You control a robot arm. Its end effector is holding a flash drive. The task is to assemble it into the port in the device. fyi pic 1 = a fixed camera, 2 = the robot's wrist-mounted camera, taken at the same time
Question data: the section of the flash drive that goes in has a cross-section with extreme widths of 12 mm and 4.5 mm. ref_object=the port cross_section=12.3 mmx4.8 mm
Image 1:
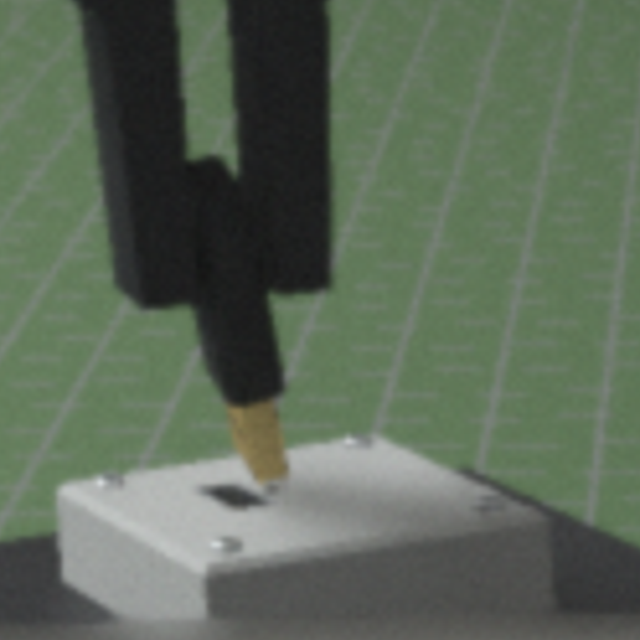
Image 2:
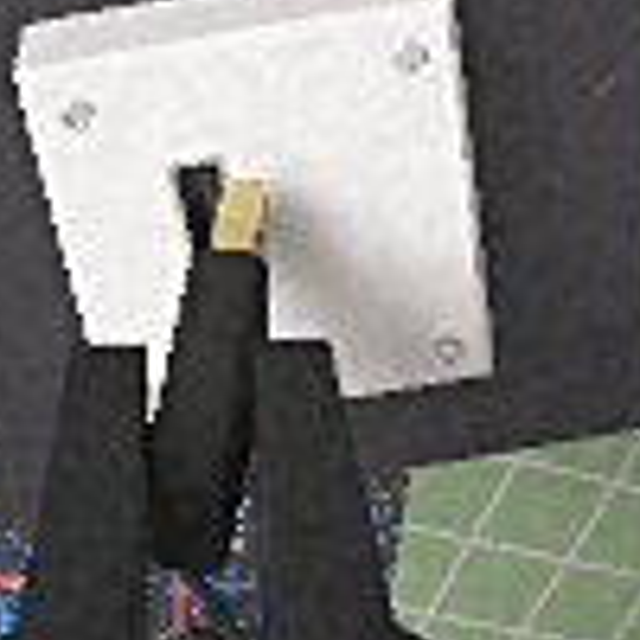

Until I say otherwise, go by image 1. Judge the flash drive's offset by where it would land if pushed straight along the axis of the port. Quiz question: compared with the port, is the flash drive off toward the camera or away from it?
Away from it
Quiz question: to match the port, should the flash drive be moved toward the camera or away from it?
Toward it
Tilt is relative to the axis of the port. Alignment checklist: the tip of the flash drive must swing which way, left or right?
left
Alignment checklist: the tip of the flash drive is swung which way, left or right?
right
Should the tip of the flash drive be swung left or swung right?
It should be swung left.
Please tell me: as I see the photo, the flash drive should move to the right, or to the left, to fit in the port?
To the left
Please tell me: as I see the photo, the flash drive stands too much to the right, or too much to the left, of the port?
Too much to the right
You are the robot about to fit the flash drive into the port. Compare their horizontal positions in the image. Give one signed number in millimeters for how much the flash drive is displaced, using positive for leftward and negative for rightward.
-3.9 mm
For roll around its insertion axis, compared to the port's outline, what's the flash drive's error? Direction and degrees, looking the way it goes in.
Clockwise 10°
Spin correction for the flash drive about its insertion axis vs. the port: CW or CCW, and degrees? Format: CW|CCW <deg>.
CCW 10
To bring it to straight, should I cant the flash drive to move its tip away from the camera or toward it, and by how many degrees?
Tip toward the camera, 14°
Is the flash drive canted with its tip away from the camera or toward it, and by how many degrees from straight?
Tip away from the camera, 14°
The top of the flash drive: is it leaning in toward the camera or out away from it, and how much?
In toward the camera, 14 degrees
